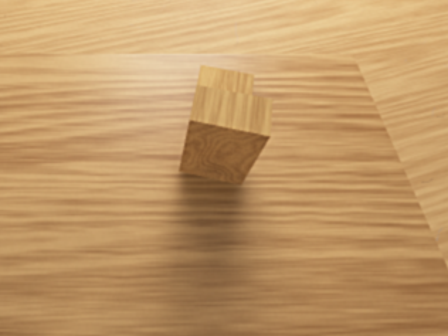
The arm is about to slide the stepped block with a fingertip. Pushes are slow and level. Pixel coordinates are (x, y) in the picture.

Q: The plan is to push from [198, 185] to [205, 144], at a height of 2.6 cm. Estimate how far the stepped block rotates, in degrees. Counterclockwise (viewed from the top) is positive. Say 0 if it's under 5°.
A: -17
